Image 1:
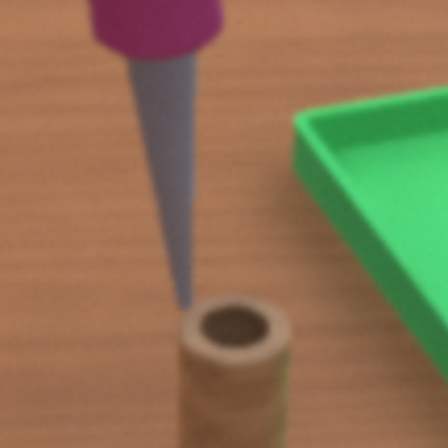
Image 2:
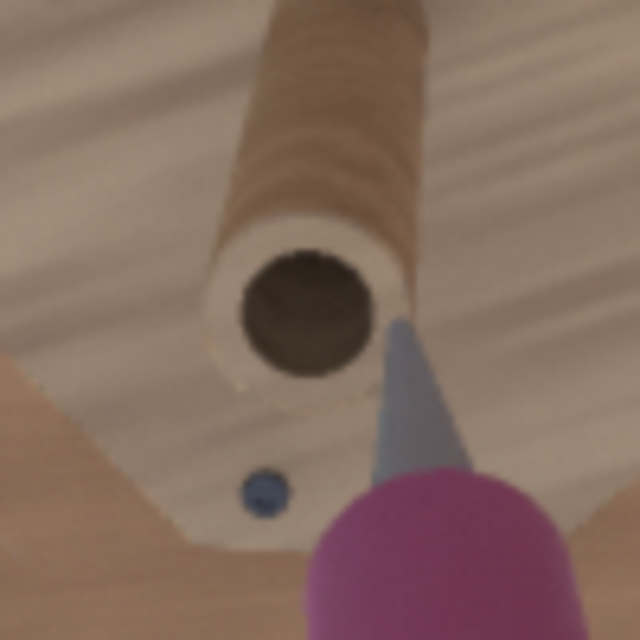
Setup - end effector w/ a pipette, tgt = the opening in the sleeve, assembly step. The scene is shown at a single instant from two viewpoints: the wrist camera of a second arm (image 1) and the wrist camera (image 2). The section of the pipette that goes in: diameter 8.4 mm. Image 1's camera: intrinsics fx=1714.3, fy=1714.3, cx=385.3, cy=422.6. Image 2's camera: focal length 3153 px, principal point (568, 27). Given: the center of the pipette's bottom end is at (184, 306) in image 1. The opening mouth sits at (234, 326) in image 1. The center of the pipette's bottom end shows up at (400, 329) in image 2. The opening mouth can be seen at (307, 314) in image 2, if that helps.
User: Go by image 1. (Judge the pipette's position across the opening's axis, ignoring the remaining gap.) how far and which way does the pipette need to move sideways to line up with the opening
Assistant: 6.1 mm right
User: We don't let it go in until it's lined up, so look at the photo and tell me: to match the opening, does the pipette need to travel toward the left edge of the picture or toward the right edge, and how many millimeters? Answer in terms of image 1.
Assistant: Toward the right edge, 6.1 mm
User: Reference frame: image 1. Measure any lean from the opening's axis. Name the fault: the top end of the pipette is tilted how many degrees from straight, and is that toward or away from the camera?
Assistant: 2 degrees away from the camera
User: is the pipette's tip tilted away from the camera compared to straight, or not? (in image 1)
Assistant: no
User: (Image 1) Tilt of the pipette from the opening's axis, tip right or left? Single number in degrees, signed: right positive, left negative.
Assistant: 4
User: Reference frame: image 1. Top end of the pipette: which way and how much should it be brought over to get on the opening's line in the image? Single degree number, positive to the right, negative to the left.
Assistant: 4°
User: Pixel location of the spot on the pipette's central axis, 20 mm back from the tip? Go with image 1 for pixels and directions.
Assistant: (171, 163)
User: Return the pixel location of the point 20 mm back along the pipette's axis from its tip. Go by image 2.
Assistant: (420, 458)
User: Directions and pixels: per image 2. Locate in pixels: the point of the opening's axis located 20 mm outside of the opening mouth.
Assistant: (291, 427)
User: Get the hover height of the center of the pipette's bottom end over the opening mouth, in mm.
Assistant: 3.0
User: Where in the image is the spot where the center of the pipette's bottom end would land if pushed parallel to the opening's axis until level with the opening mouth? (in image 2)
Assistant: (401, 313)
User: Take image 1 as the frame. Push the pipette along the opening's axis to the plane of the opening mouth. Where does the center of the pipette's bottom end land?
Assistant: (185, 326)
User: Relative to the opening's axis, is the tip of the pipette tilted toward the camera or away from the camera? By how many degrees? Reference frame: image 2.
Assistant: 2° toward
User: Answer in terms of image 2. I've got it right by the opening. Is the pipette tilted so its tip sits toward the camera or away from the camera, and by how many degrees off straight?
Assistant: Tip toward the camera, 2°
